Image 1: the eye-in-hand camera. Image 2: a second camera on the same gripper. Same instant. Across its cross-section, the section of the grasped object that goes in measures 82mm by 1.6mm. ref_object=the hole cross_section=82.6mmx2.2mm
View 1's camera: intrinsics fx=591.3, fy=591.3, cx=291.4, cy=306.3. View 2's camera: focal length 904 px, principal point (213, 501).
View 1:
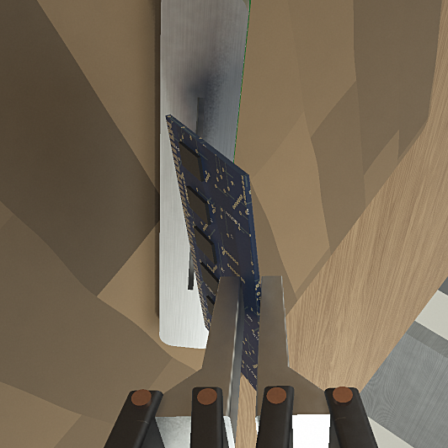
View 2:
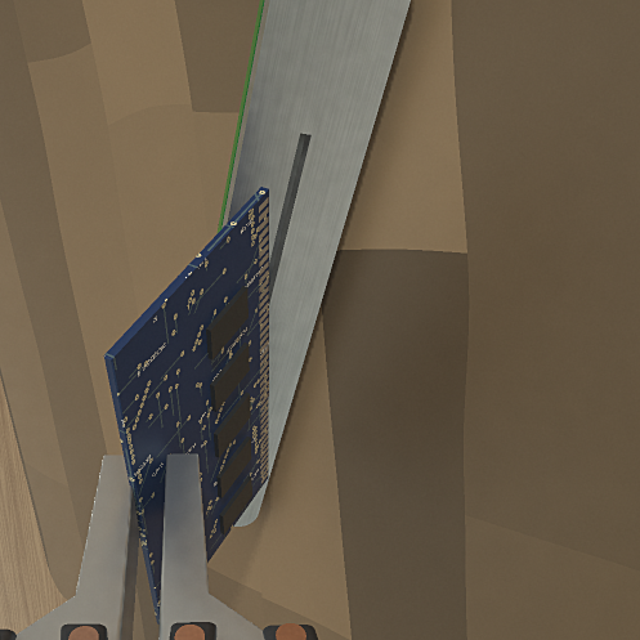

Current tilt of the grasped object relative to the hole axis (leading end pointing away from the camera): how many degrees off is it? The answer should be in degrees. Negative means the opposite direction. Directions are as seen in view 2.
-4.5
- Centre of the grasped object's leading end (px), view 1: (189, 233)
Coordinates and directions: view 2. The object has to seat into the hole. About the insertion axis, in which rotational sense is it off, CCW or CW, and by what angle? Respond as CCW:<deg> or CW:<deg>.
CCW:10.2
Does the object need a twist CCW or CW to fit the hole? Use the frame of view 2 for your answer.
It needs a 10.2° twist CW.
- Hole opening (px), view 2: (262, 312)
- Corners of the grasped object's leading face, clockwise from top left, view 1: (166, 121), (171, 120), (208, 321), (204, 322)
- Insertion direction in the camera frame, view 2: [0.00, -0.73, 0.68]
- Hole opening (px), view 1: (195, 207)
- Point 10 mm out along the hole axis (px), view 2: (264, 339)
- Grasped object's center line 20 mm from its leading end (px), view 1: (216, 261)
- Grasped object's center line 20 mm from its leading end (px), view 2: (217, 417)
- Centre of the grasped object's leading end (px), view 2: (266, 356)
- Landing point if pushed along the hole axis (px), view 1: (194, 206)
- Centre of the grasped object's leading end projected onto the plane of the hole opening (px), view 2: (263, 313)
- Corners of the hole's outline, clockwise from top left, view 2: (298, 139), (309, 141), (235, 441), (227, 440)
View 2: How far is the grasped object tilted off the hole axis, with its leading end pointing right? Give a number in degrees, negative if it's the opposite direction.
32.0
